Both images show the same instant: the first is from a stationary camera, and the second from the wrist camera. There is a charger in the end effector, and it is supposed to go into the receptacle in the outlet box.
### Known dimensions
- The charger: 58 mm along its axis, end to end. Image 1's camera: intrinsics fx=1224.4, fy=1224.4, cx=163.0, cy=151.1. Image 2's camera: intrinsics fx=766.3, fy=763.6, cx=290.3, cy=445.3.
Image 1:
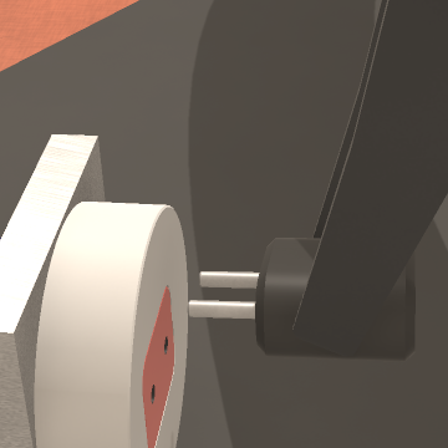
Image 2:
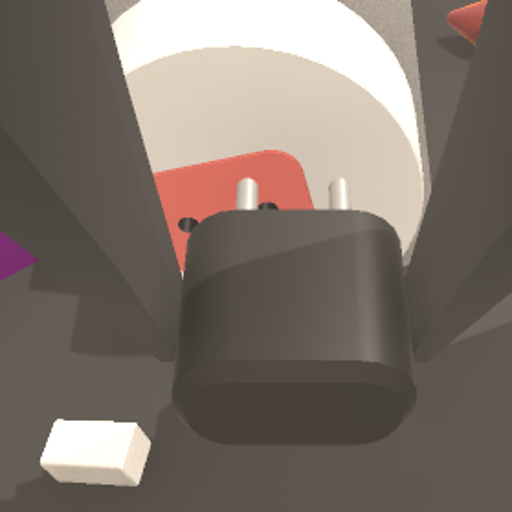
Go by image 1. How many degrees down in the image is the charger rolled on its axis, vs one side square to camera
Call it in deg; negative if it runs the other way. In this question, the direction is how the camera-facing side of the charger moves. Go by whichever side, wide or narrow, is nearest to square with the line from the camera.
25
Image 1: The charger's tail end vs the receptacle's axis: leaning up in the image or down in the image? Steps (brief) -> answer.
Tip at (194, 293)
50 mm back along its center line: (383, 298)
If it were straight, that would be at (382, 304)
The difference has a component of 5.8 px up in the image
At about 3.85 px/mm, that's 5.8 / 3.85 = 1.5 mm
Its tail end leans asin(1.5 / 50) = 2° that way, so its tip points down in the image
=> up
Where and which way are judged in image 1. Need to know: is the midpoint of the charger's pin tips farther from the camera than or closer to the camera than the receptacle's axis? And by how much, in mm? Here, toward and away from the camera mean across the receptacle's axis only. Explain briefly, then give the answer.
Image 1: tip at (194, 293), receptacle at (159, 369)
Image 2: tip at (293, 185), receptacle at (227, 217)
Let g be the gap along the axis, d the offset away from image 1's camera, and s the offset downward in image 1
s ≈ -20.5 mm
In image 1 it looks 7.9 mm out along the axis: 0.98 g + 0.18 d + 0.01 s = 7.9
In image 2 it looks 13.1 mm across the axis (right is positive): 0.94 d - 0.34 s = 13.1
Solving: g = 7.1 mm, d = 6.5 mm
=> 6.5 mm farther
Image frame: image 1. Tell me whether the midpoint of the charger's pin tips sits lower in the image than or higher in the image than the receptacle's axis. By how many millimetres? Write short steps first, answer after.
Tip at (194, 293), receptacle at (159, 369)
Gap along the axis ≈ 6.9 mm
Pushed straight in, it lands at (168, 291)
Its miss has a component of 77.8 px up in the image
Scale that way ≈ 3.79 px/mm
Offset = 77.8 / 3.79 = 20.5 mm
=> 20.5 mm higher
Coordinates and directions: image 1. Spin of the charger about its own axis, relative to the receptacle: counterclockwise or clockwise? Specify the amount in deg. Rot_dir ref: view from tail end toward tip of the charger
14° clockwise
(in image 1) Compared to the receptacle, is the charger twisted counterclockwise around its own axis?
no
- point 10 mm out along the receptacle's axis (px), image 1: (197, 371)
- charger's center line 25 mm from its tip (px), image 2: (293, 272)
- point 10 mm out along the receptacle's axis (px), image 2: (225, 249)
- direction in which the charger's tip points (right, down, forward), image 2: [0.00, -0.85, 0.53]
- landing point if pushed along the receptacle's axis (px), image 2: (293, 162)
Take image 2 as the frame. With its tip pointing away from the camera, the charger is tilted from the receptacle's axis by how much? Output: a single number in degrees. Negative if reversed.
2
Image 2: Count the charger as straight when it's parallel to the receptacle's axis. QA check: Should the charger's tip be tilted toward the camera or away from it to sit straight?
The tip should be tilted 2° toward the camera.
